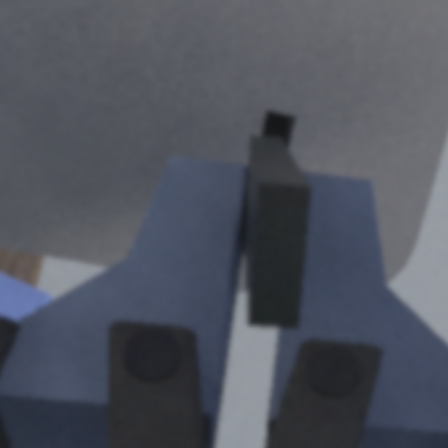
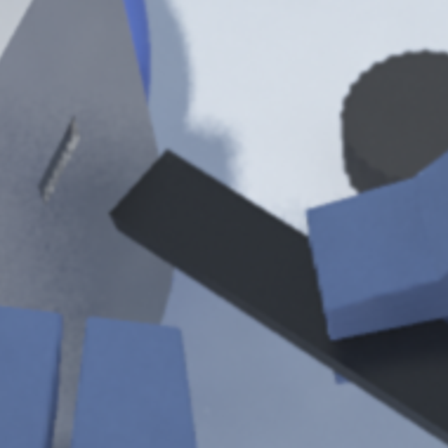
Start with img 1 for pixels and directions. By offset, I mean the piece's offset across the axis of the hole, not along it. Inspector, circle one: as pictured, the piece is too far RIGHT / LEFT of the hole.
Left

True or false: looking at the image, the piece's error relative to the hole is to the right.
False

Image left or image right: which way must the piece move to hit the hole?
Image right

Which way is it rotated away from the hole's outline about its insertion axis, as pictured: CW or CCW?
CCW

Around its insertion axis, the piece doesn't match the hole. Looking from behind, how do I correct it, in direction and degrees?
Clockwise by 6°

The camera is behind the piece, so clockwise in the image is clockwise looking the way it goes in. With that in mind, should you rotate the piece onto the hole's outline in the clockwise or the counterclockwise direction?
Rotate it in the clockwise direction.

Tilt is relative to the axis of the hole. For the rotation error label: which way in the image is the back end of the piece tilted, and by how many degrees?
Right, 2°

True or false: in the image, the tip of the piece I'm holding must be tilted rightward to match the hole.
True

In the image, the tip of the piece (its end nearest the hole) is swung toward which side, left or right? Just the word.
left

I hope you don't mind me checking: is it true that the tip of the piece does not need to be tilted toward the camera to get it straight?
No

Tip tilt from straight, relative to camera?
20° away from the camera.

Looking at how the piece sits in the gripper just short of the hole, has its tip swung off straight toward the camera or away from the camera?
Its tip has swung 20° away from the camera.
